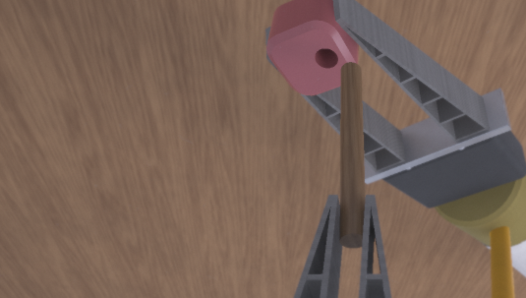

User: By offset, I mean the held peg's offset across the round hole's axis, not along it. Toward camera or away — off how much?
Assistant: 6.4 mm toward the camera.
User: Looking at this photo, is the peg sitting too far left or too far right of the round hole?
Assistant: It's sitting too far right.
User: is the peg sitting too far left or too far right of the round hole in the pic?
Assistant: too far right
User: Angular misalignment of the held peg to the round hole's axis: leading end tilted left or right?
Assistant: Left
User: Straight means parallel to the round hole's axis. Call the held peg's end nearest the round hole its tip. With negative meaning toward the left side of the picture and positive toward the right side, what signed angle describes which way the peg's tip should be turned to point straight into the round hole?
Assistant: +3°
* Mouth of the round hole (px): (326, 58)
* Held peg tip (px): (351, 70)
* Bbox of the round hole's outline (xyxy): [314, 48, 338, 68]
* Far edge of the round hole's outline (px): (325, 68)
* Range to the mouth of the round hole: 20.2 cm
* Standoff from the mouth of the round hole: 13.6 mm
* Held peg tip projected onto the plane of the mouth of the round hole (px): (352, 47)
